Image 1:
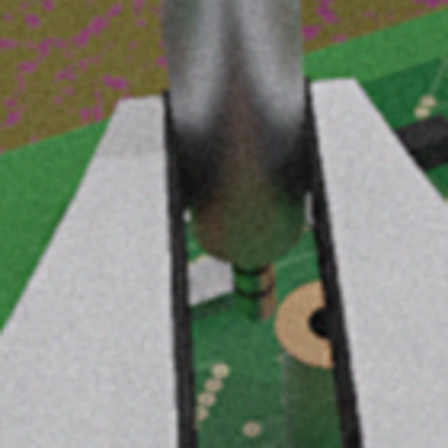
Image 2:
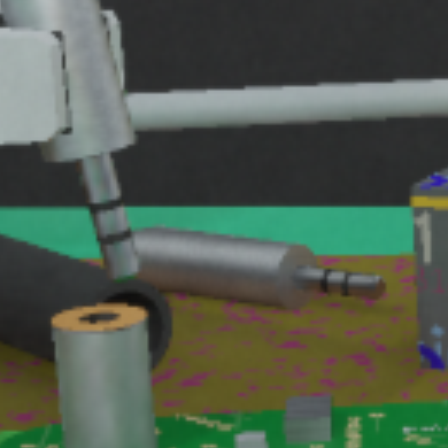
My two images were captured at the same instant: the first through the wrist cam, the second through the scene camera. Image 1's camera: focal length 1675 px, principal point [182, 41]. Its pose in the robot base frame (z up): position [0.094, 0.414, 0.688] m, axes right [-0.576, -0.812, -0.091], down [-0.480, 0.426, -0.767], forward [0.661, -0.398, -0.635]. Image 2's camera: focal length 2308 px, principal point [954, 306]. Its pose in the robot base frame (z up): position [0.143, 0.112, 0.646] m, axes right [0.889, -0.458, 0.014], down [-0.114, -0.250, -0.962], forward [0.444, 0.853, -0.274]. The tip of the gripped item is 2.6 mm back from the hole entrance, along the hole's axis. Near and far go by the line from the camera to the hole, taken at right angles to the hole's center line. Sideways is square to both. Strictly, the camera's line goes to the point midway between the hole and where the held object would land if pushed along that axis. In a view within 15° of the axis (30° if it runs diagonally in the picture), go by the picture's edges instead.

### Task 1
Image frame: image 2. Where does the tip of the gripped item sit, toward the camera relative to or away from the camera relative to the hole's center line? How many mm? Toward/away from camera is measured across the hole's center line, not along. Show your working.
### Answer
Image 2: tip at [126, 278], hole at [99, 318]
Image 1: tip at [255, 307], hole at [331, 322]
Let g be the gap along the axis, d the offset away from image 2's camera, and s the offset to the right in image 2
s ≈ 3.0 mm
In image 2 it looks 3.9 mm out along the axis: 0.96 g + 0.27 d = 3.9
In image 1 it looks -6.3 mm across the axis (right is positive): -0.86 d - 0.5 s = -6.3
Solving: g = 2.5 mm, d = 5.6 mm
=> away, 5.6 mm

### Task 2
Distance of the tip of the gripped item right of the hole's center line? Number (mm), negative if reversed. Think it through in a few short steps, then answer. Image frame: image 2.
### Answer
Tip at [126, 278], hole at [99, 318]
Gap along the axis ≈ 2.6 mm
Pushed straight in, it lands at [128, 301]
Its miss has a component of 30.2 px right
Scale that way ≈ 10.13 px/mm
Offset = 30.2 / 10.13 = 3.0 mm
=> +3.0

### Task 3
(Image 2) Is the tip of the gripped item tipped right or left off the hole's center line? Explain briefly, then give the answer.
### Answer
Tip at [126, 278]
20 mm back along its center line: [75, 94]
If it were straight, that would be at [109, 92]
The difference has a component of 34.8 px left
At about 10.27 px/mm, that's 34.8 / 10.27 = 3.4 mm
Its tail end leans asin(3.4 / 20) = 10° that way, so its tip points right
=> right

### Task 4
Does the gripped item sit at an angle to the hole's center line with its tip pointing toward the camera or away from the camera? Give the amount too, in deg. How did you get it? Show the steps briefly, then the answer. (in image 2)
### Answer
If it were straight, the gripped item would be seen about 75° from end-on
It's seen about 80° from end-on
Its tail end leans 80 - 75 = 5° away from the camera, so its tip points toward the camera
=> toward, 5 degrees
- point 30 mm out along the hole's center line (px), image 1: [317, 53]
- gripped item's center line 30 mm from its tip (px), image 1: [236, 88]
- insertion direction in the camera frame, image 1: [0.09, 0.77, 0.64]
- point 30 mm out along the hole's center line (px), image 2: [73, 30]
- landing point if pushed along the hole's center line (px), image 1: [257, 327]

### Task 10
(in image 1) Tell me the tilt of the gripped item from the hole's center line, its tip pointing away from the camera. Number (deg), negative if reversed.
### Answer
+11

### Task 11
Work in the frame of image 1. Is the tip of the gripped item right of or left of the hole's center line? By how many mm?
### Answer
left, 6.3 mm

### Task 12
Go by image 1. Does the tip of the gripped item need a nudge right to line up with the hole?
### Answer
yes
